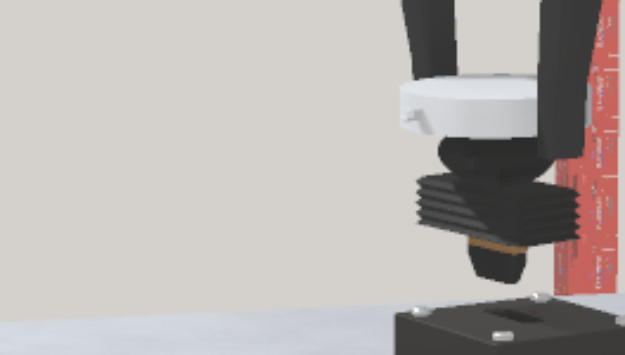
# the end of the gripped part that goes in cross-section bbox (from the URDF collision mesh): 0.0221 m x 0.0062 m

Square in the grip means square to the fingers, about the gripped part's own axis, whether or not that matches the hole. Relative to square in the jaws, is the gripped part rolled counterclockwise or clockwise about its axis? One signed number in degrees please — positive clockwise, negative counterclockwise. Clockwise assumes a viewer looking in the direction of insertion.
-6
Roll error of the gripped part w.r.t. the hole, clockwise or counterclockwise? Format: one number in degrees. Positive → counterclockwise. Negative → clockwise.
6
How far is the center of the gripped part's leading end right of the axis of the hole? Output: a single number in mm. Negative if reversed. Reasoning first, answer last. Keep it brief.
Lower end at [497, 278], hole at [513, 315]
Gap along the axis ≈ 10.8 mm
Pushed straight in, it lands at [497, 317]
Its miss has a component of 16.1 px left
Scale that way ≈ 3.57 px/mm
Offset = 16.1 / 3.57 = 4.5 mm
=> -4.5
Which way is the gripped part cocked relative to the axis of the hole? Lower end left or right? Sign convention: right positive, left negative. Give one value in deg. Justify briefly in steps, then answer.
Lower end at [497, 278]
50 mm back along its center line: [495, 101]
If it were straight, that would be at [497, 100]
The difference has a component of 2.4 px left
At about 3.62 px/mm, that's 2.4 / 3.62 = 0.7 mm
Its tail end leans asin(0.7 / 50) = 1° that way, so its lower end points right
=> 1
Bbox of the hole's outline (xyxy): [486, 308, 541, 322]
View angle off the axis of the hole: 79°
